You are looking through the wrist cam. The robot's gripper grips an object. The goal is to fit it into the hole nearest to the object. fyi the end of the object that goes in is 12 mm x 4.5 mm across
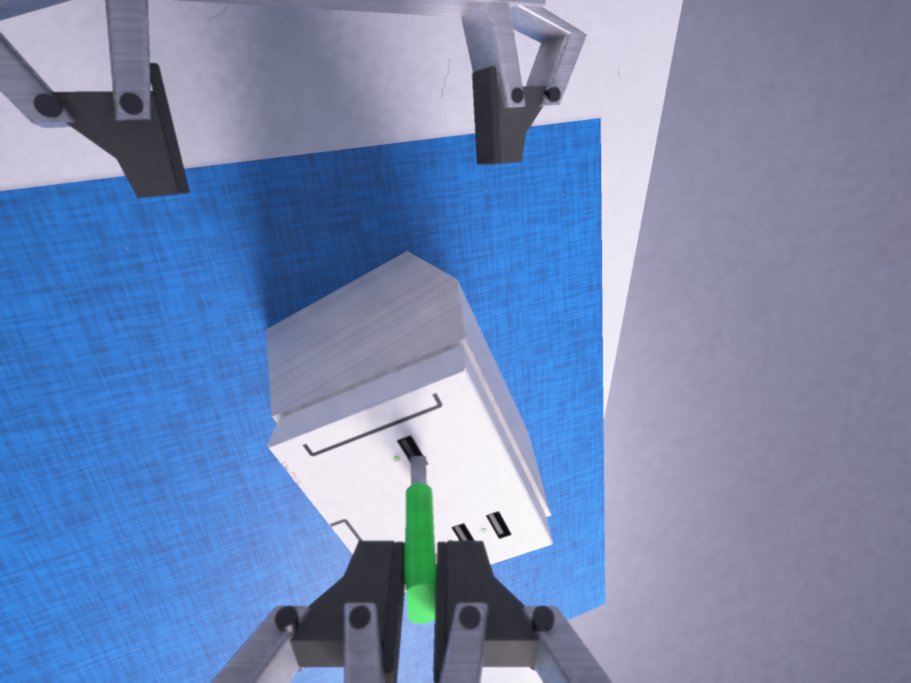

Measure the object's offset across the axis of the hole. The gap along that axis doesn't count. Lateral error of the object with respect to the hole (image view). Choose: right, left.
Right
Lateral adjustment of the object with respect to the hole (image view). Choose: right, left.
Left
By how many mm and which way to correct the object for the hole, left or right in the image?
2 mm left
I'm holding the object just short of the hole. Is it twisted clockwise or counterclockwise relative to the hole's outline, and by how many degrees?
Clockwise, 23 degrees.
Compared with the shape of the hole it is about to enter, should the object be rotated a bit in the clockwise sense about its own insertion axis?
No
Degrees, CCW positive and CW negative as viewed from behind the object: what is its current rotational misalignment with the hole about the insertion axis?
-23°
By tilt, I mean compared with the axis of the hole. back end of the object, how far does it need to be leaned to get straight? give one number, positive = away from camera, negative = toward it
-6°
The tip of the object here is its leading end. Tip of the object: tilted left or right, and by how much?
Left by 2°
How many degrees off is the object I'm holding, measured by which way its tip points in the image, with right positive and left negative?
-2°
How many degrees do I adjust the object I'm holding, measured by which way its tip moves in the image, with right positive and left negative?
2°
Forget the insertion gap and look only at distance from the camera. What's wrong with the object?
Too far from the camera.
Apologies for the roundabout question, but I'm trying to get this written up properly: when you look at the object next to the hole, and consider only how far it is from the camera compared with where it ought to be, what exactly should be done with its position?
Move it closer to the camera
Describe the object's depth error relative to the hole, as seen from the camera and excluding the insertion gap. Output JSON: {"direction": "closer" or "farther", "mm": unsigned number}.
{"direction": "farther", "mm": 5}
